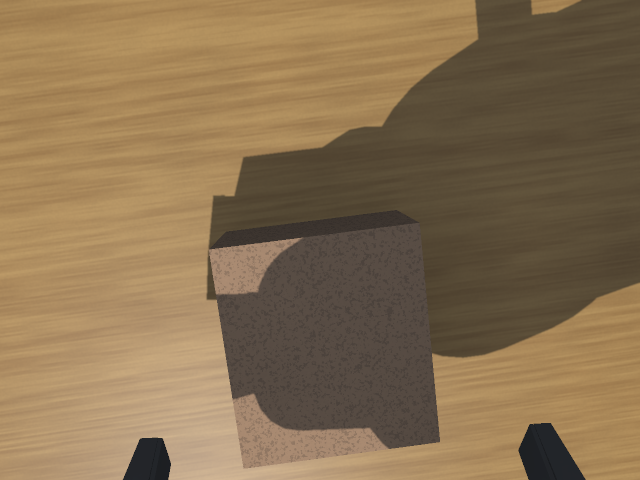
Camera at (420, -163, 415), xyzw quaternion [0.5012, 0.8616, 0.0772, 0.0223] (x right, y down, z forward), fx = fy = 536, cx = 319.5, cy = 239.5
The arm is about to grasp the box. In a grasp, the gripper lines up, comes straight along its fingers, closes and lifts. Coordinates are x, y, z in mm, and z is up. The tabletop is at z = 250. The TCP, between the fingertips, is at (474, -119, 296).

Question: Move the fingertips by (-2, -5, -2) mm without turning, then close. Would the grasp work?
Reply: No.

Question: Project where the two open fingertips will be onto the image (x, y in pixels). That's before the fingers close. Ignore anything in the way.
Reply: (155, 432) and (509, 419)
